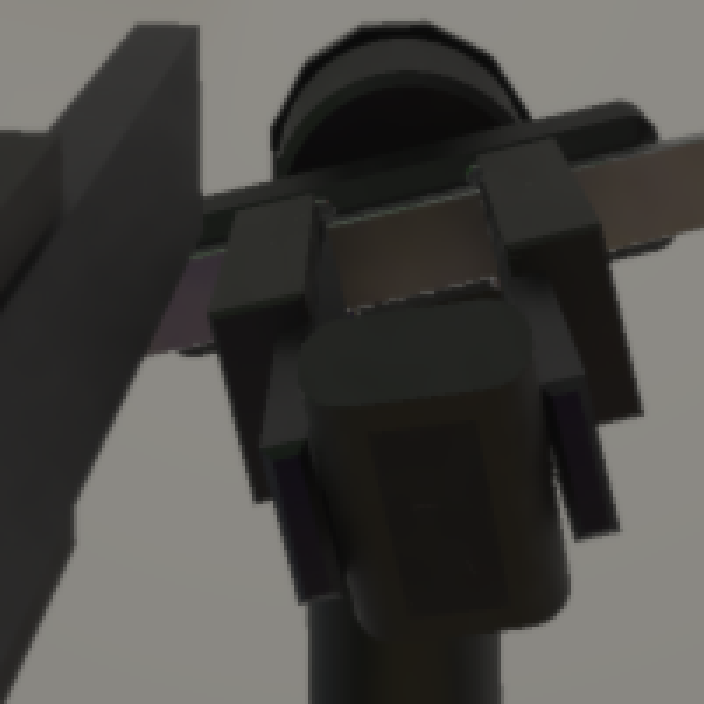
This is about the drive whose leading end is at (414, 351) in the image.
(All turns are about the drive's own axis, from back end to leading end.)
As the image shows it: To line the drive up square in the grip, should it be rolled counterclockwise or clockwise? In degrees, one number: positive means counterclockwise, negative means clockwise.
6

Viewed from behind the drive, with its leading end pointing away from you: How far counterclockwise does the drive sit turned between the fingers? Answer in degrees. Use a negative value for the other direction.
6

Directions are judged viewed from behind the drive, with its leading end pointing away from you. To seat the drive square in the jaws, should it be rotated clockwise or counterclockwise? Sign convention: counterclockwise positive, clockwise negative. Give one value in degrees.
-6

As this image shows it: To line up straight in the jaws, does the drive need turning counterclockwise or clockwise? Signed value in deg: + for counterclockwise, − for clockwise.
6
